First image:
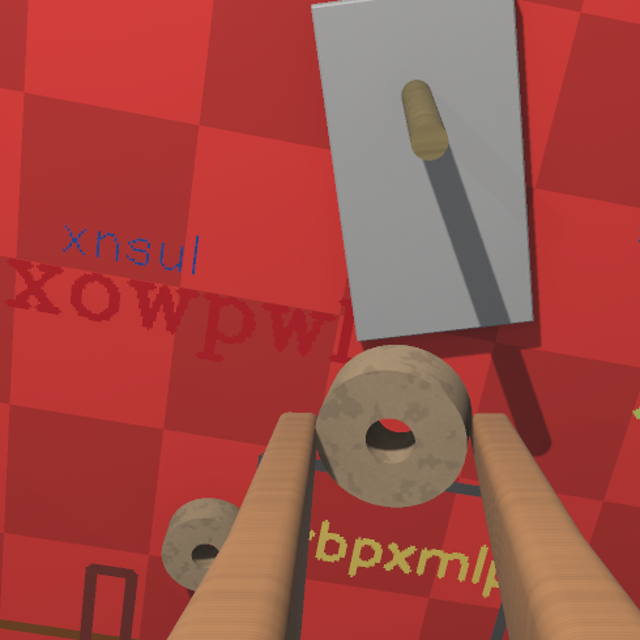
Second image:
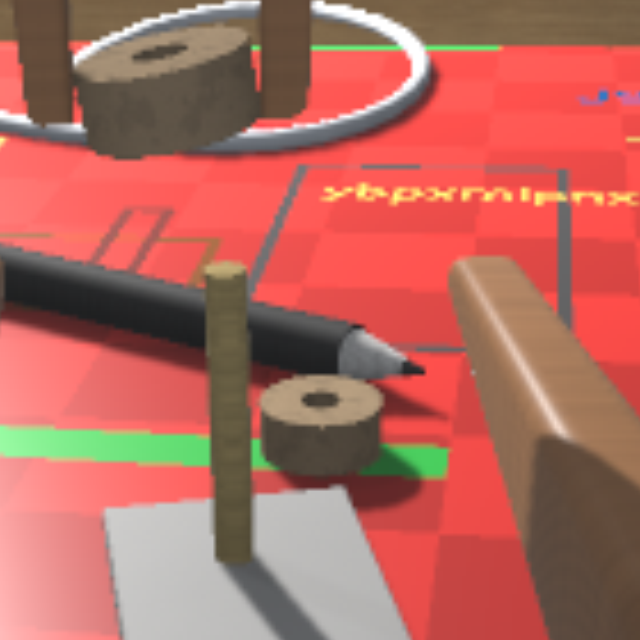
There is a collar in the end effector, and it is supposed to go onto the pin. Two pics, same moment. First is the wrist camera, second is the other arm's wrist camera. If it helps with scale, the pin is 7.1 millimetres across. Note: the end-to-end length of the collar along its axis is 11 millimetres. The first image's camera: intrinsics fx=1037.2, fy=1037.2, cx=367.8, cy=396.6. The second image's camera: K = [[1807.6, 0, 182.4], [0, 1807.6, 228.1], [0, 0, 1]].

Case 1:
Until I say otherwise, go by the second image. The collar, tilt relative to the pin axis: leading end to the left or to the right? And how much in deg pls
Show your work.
Leading end at [175, 129]
10 mm back along its center line: [161, 60]
If it were straight, that would be at [172, 59]
The difference has a component of 11.9 px to the left
At about 7.27 px/mm, that's 11.9 / 7.27 = 1.6 mm
Its rear end leans asin(1.6 / 10) = 9° that way, so its leading end points to the right
Answer: 9° right
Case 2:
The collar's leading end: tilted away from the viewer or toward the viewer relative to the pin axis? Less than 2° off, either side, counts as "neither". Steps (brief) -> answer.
If it were straight, the collar would be seen about 74° from end-on
It's seen about 75° from end-on
Its rear end leans 75 - 74 = 1° away from the viewer, so its leading end points toward the viewer
Answer: neither
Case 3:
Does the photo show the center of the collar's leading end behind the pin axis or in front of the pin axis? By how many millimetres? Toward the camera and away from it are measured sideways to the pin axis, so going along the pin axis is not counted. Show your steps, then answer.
Leading end at [175, 129], pin at [224, 268]
Gap along the axis ≈ 35.2 mm
Pushed straight on, it lands at [185, 362]
Its miss has a component of 91.8 px toward the viewer
Scale that way ≈ 2.36 px/mm
Offset = 91.8 / 2.36 = 38.9 mm
Answer: 38.9 mm in front
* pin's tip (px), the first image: [429, 141]
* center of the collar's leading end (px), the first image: [399, 411]
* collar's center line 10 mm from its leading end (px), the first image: [391, 437]
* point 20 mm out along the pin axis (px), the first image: [436, 165]
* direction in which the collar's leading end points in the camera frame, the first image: [0.16, -0.42, 0.89]
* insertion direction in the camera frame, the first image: [0.00, -0.42, 0.91]
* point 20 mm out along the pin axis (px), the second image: [220, 153]
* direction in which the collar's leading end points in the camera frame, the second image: [0.20, 0.93, 0.31]
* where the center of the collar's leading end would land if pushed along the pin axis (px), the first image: [394, 335]
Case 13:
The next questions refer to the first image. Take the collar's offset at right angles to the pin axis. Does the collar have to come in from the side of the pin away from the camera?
Yes
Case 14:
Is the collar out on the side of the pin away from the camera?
Yes
